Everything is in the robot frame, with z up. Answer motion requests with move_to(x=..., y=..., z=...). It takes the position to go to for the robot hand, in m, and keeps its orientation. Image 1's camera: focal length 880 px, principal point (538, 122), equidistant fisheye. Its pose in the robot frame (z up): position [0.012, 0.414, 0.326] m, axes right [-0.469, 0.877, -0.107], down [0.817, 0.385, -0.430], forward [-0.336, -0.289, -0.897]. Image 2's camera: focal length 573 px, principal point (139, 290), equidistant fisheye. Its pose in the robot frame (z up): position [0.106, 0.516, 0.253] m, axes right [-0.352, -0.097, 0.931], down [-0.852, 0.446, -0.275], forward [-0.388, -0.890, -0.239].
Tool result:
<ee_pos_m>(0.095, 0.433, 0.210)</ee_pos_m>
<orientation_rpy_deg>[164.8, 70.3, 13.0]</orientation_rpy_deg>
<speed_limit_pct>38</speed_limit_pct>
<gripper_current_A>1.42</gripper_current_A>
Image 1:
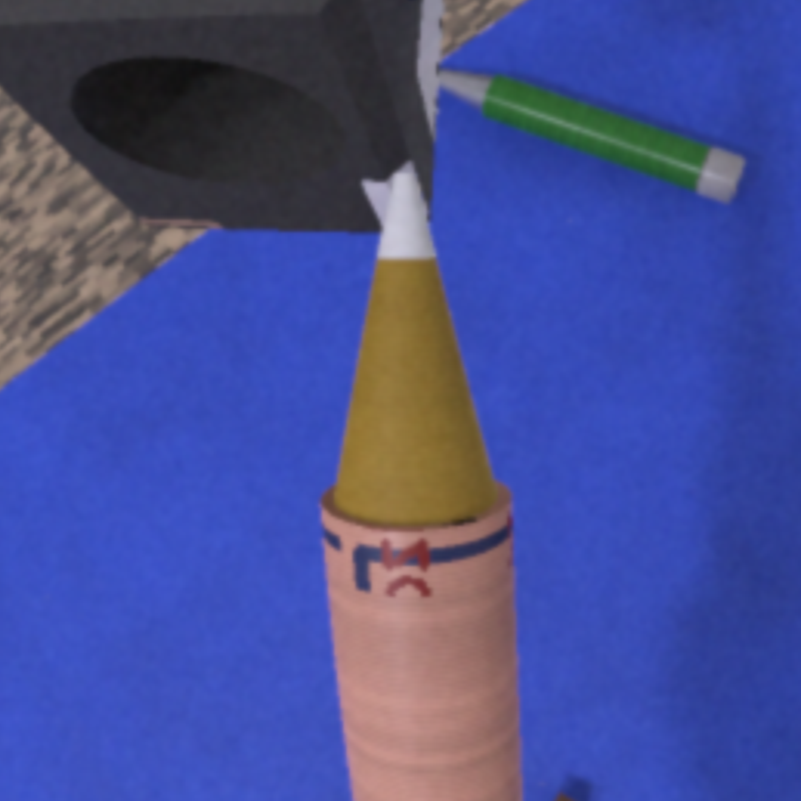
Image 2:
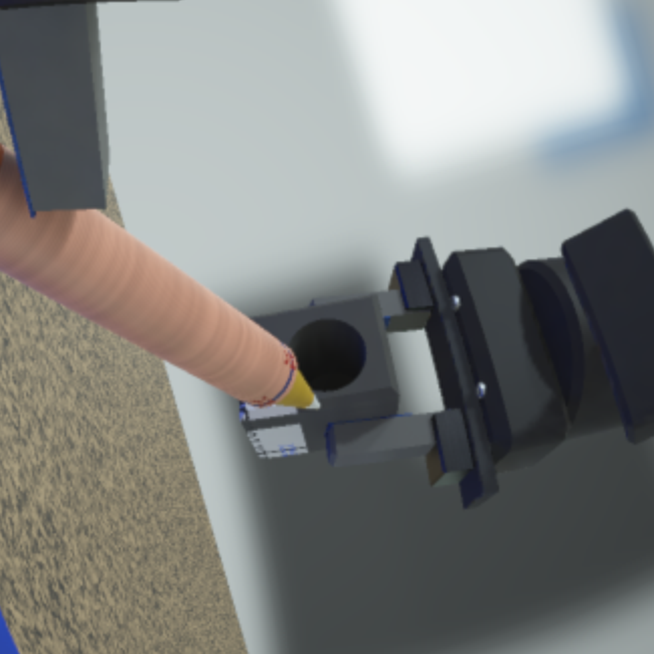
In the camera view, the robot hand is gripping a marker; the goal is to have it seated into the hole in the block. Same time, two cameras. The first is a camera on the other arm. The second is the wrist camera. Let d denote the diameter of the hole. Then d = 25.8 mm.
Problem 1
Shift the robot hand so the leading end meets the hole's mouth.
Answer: move_to(x=0.101, y=0.417, z=0.217)

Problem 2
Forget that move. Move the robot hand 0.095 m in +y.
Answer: move_to(x=0.095, y=0.528, z=0.210)
